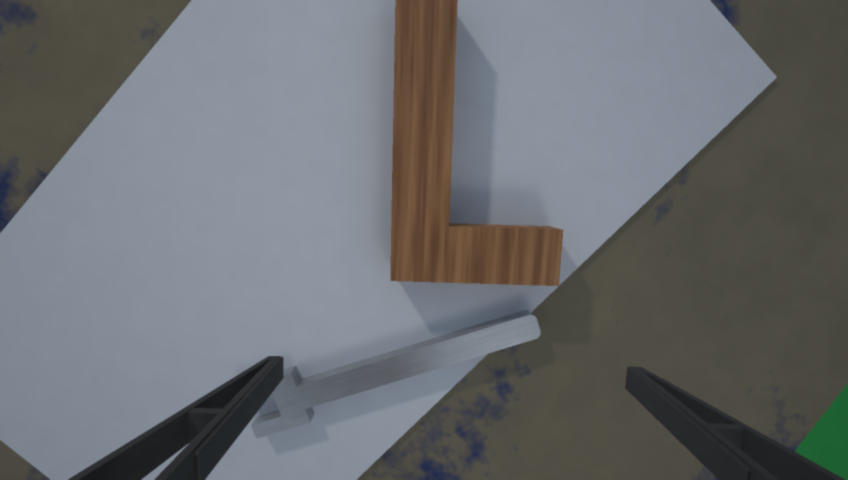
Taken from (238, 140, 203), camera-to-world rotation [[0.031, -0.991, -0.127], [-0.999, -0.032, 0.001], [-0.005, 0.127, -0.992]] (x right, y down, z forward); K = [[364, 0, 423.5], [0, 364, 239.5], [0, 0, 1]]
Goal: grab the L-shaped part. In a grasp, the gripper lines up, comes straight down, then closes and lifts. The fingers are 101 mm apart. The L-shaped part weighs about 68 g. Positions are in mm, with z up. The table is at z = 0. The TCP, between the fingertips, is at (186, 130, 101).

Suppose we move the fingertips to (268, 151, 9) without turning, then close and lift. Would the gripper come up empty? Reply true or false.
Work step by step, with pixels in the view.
Open fingertips: (308, 131) and (504, 136)
Their height above the table: 9 mm
Way in: clear.
The fingers overlap it by 10 mm from their tips.
Width at the pads: 29 mm
Once gripped, the pads press on it about 5° from head-on.
Weight: about 68 g
Center of mass: (446, 177), 25 mm horizontally from the middle of where it's gripped
The pads can hold that.
Answer: false

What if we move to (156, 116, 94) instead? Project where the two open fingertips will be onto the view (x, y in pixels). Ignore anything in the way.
(337, 444) and (646, 453)

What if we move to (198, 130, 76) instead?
(310, 302) and (590, 310)

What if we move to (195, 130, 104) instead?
(279, 342) and (634, 352)

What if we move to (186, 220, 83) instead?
(43, 334) and (337, 342)

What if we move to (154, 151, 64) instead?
(270, 394) and (517, 401)

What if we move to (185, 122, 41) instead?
(351, 308) and (572, 314)
